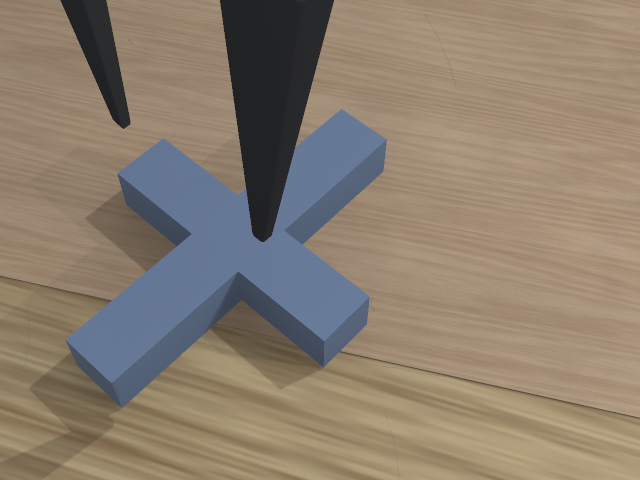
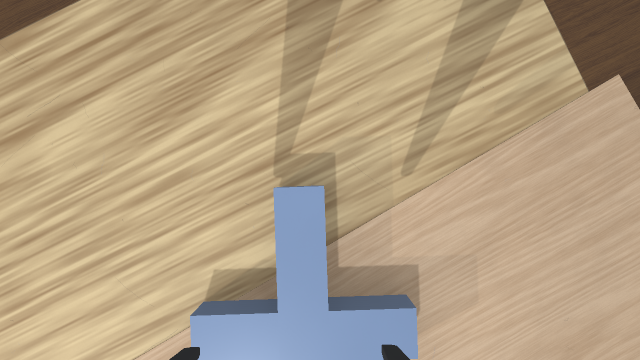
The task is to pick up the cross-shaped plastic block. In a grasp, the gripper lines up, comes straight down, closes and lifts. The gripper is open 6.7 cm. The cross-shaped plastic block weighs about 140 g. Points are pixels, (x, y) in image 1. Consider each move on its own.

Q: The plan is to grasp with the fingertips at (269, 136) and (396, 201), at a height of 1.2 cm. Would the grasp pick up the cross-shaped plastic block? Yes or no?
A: Yes

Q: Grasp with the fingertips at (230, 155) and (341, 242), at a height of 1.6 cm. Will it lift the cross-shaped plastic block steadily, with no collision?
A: Yes

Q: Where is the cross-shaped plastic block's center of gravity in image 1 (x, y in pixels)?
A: (239, 247)

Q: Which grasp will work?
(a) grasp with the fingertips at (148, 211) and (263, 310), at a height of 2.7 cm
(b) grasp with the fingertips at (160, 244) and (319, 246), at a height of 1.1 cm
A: (b)

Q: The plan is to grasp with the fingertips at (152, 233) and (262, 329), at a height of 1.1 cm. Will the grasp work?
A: Yes

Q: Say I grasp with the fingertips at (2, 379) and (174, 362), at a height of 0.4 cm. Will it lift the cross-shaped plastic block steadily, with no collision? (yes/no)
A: no
